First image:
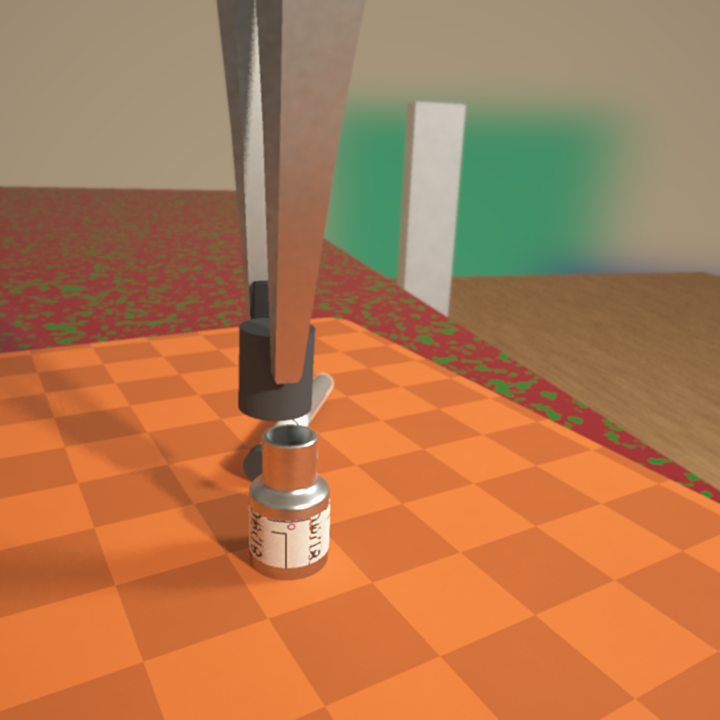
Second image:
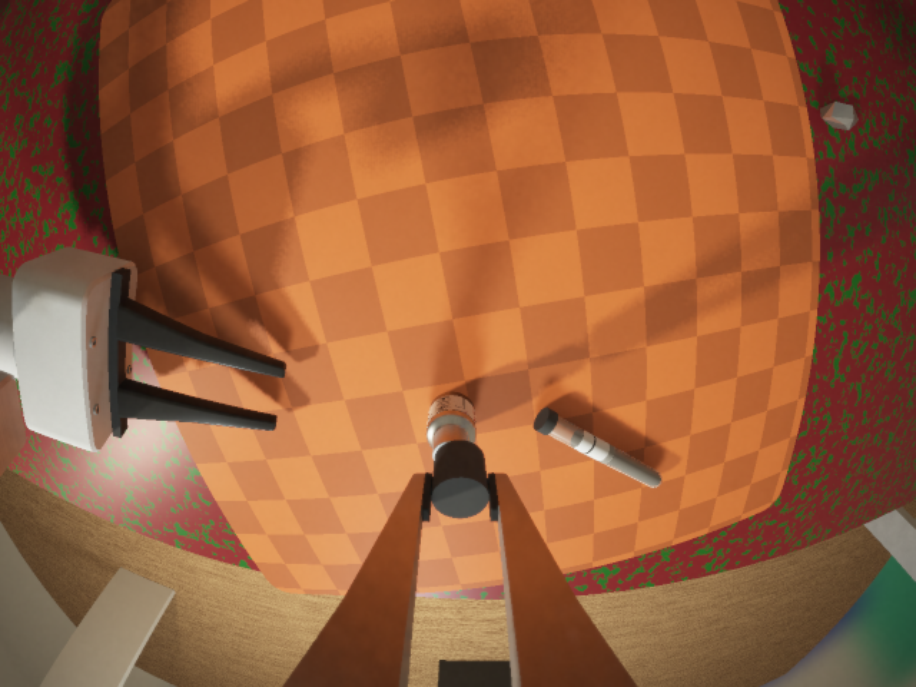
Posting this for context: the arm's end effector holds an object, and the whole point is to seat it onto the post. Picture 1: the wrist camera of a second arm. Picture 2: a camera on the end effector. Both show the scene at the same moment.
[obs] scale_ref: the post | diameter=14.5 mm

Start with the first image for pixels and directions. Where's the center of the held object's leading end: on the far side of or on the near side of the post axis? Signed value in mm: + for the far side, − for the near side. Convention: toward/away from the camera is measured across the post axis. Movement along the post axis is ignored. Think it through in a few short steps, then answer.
The first image: leading end at [275, 407], post at [290, 435]
The second image: leading end at [459, 459], post at [450, 456]
Let g be the gap along the axis, d the offset away from the first image's camera, and s the offset to the right in the first image
s ≈ -3.9 mm
In the first image it looks 7.2 mm out along the axis: 0.91 g + 0.42 d + 0.01 s = 7.2
In the second image it looks 3.4 mm across the axis (right is positive): 0.98 d - 0.2 s = 3.4
Solving: g = 6.7 mm, d = 2.7 mm
=> 2.7
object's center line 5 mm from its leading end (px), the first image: [275, 389]
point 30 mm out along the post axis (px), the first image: [290, 324]
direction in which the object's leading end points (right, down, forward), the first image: [-0.07, 0.95, 0.30]
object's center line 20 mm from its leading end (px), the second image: [460, 495]
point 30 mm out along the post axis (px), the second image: [448, 507]
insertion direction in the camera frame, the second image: [0.00, -0.32, 0.95]
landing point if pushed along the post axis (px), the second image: [459, 450]
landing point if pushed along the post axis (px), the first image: [275, 430]
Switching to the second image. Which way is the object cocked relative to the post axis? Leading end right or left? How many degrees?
left, 1°
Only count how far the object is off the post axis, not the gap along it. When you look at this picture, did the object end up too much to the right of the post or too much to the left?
right
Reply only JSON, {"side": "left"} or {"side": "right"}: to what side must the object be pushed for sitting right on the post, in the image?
{"side": "left"}
